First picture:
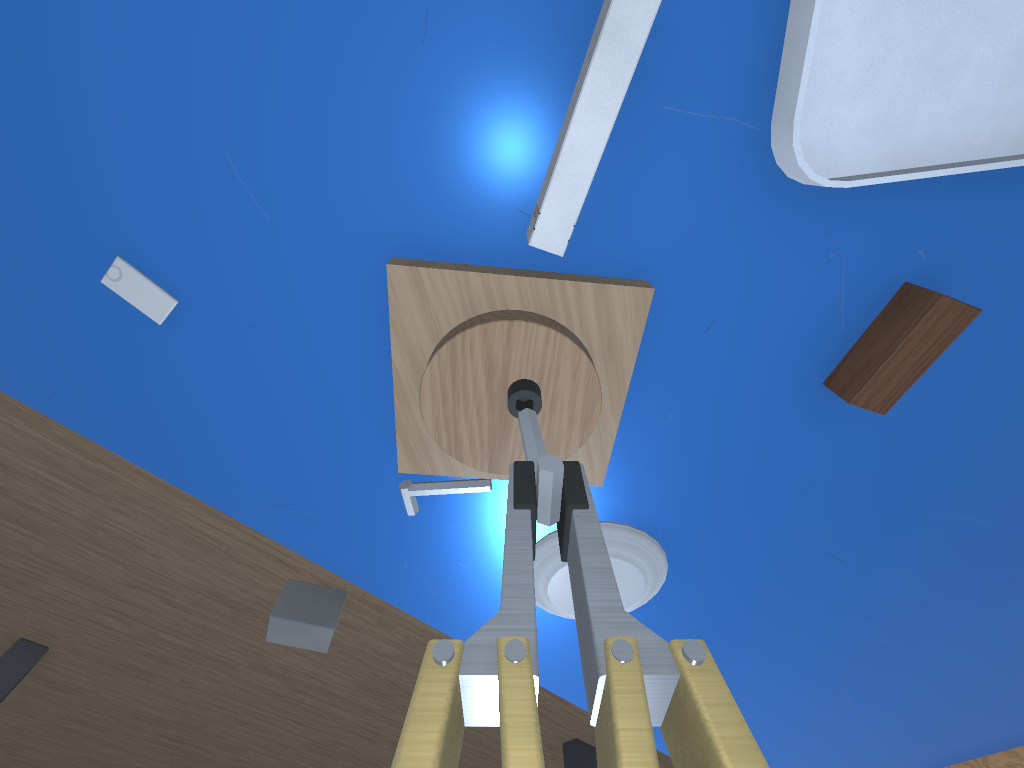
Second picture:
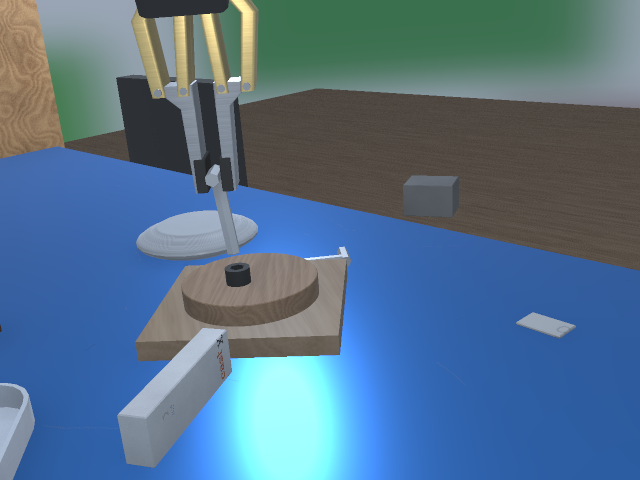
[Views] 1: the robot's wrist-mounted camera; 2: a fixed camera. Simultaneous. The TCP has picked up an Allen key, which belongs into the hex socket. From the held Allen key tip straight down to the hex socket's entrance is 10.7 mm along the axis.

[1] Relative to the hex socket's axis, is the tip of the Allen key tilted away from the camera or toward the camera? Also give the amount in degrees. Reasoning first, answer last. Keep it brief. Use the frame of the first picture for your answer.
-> If it were straight, the Allen key would be seen about 34° from end-on
It's seen about 35° from end-on
Its rear end leans 35 - 34 = 1° away from the camera, so its tip points toward the camera
Answer: toward, 1°
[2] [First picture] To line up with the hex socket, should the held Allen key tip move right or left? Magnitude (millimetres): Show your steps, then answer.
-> Tip at (526, 415), hex socket at (524, 405)
Gap along the axis ≈ 10.7 mm
Pushed straight in, it lands at (525, 402)
Its miss has a component of 1.4 px right
Scale that way ≈ 2.11 px/mm
Offset = 1.4 / 2.11 = 0.7 mm
Answer: left, 0.7 mm
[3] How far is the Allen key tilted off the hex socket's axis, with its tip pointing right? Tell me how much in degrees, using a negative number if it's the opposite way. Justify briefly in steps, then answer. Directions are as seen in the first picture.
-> Tip at (526, 415)
50 mm back along its center line: (545, 496)
If it were straight, that would be at (531, 495)
The difference has a component of 14.3 px right
At about 2.88 px/mm, that's 14.3 / 2.88 = 5.0 mm
Its rear end leans asin(5.0 / 50) = 6° that way, so its tip points left
Answer: -6
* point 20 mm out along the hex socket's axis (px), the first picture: (525, 429)
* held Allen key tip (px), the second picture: (234, 253)
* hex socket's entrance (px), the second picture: (237, 267)
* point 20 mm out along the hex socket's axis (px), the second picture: (233, 238)
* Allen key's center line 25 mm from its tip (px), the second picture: (225, 217)
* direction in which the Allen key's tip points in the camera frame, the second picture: [0.17, 0.93, 0.32]
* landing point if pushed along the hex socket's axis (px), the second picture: (235, 268)
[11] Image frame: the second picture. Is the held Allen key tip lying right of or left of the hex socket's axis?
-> left
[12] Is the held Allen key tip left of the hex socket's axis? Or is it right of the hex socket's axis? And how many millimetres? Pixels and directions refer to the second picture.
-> left, 0.8 mm
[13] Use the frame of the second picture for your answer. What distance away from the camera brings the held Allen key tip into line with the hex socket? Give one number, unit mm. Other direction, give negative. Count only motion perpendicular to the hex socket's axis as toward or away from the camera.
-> 1.3
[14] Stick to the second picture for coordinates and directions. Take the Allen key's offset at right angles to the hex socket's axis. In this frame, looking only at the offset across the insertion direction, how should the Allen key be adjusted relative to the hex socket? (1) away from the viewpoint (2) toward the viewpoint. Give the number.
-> 1
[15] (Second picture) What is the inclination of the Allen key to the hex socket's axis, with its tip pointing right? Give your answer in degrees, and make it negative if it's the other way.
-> 6
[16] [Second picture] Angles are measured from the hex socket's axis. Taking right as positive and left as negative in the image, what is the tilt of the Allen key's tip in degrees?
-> 6°
